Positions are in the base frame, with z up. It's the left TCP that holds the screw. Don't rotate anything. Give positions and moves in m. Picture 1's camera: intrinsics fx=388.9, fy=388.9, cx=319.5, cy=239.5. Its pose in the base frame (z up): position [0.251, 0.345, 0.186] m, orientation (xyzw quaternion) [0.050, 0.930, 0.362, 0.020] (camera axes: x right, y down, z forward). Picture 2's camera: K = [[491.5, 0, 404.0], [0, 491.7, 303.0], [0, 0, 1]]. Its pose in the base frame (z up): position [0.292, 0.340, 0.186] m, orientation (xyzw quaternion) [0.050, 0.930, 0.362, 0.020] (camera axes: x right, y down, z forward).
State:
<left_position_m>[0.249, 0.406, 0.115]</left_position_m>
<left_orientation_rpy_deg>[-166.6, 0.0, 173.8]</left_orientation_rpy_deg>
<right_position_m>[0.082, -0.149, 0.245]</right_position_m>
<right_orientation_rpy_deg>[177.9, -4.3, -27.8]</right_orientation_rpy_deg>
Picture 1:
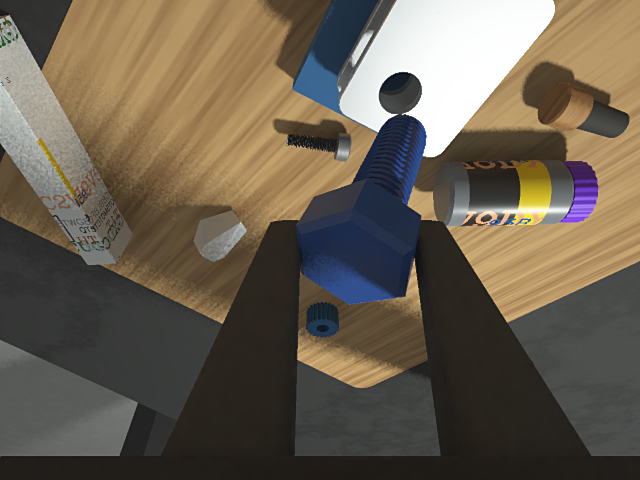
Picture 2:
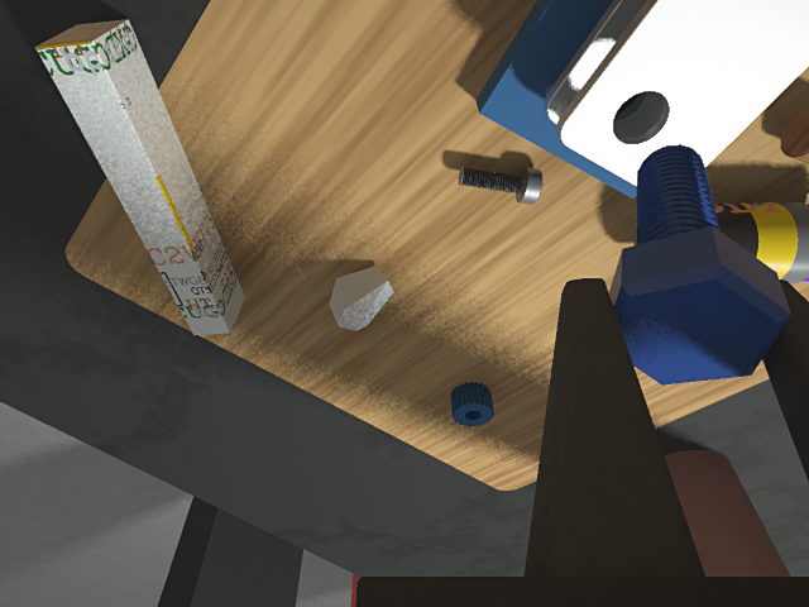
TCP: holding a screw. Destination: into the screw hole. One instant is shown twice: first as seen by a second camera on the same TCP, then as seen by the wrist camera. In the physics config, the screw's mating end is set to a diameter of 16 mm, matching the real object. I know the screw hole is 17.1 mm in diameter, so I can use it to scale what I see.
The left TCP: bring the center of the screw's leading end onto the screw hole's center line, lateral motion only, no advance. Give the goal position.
[0.245, 0.406, 0.115]

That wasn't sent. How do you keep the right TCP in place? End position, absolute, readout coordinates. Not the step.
[0.082, -0.149, 0.245]
